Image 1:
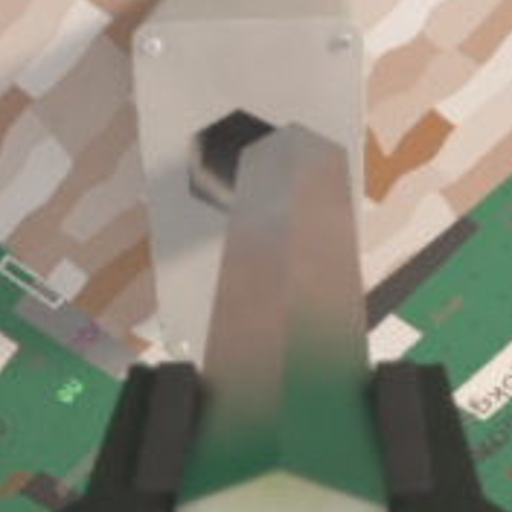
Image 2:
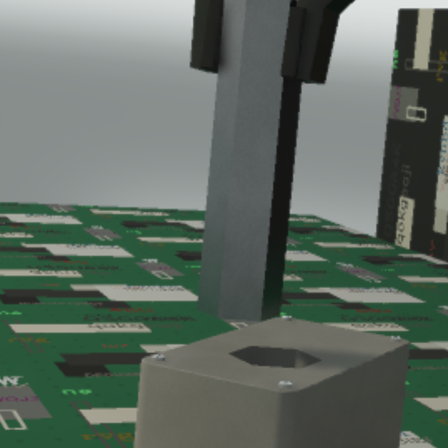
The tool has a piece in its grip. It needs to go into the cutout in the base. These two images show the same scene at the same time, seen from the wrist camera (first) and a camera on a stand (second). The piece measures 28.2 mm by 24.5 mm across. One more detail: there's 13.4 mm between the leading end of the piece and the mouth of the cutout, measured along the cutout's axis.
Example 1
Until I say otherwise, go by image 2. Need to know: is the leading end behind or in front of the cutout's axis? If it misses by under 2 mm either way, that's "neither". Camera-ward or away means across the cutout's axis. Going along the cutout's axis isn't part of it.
Behind

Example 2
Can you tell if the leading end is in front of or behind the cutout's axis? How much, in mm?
3.1 mm behind
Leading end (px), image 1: (294, 176)
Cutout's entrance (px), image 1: (241, 166)
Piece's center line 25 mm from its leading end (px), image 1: (293, 228)
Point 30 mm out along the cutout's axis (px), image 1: (231, 223)
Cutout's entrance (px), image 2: (275, 356)
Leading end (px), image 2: (238, 312)
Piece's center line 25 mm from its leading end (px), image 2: (245, 239)
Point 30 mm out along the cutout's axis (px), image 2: (283, 269)
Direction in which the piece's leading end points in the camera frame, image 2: [-0.10, 0.99, 0.08]
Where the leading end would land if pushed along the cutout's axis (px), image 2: (235, 351)
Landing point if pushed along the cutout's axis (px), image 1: (295, 153)

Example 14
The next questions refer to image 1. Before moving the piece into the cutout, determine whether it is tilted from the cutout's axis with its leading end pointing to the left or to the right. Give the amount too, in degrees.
0°

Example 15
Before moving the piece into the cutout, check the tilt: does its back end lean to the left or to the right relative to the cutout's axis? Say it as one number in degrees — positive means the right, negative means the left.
0
